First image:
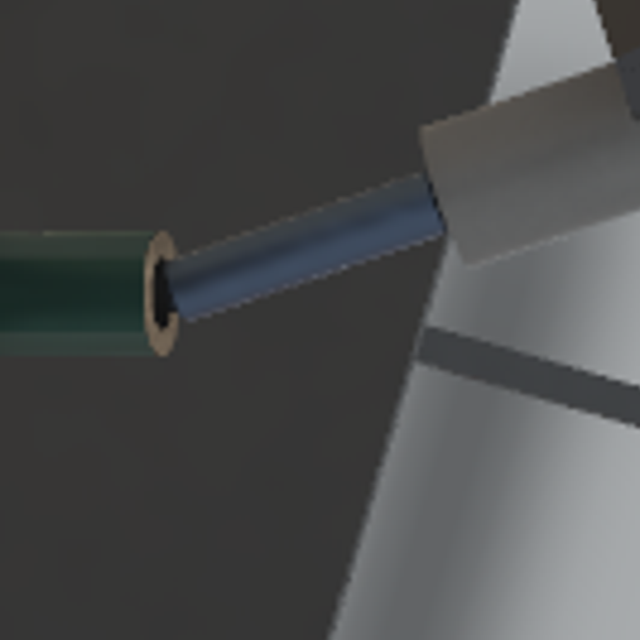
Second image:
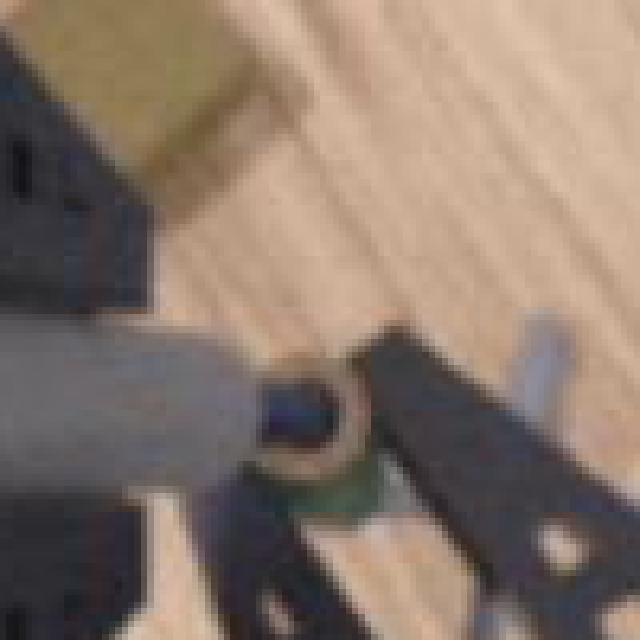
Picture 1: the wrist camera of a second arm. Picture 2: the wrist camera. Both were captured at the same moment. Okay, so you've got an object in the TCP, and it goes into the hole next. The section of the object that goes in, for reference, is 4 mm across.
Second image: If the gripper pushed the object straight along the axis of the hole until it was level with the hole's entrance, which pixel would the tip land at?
[303, 415]

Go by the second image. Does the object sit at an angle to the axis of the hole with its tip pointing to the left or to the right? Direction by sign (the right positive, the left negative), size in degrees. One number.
15

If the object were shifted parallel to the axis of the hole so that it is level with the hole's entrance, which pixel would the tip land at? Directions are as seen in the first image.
[161, 293]

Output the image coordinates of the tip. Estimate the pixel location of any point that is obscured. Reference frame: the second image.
[302, 414]

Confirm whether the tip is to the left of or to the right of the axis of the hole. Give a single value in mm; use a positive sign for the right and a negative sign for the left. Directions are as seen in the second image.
0.0

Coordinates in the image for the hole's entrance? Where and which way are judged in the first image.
[161, 293]

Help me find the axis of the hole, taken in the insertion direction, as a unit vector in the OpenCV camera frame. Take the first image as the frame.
[-0.97, 0.00, 0.22]

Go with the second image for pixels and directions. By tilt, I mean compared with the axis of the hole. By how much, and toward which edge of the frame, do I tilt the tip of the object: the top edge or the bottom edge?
10° toward the bottom edge

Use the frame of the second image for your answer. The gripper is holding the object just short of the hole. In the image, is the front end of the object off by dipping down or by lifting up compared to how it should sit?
up

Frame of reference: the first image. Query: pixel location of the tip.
[170, 293]

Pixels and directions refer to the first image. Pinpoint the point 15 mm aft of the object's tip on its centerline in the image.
[399, 214]

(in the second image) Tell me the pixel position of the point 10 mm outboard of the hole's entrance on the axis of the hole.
[287, 383]

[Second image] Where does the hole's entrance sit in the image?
[303, 415]

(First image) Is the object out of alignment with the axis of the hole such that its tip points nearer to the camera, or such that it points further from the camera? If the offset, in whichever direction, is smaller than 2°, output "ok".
ok

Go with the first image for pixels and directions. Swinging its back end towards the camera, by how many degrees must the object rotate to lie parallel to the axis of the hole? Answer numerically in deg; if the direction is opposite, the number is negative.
1
